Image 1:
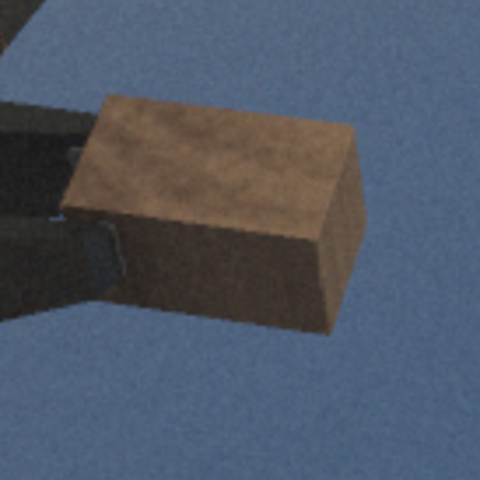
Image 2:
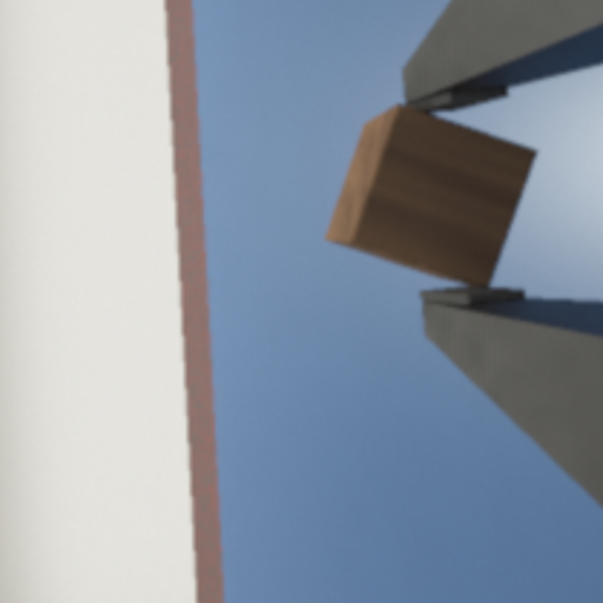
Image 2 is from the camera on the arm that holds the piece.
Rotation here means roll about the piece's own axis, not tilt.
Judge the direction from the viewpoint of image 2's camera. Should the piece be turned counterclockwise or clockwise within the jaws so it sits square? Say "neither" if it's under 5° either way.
counterclockwise
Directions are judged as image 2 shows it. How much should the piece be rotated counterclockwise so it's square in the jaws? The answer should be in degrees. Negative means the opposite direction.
+24
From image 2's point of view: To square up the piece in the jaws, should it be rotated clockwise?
no
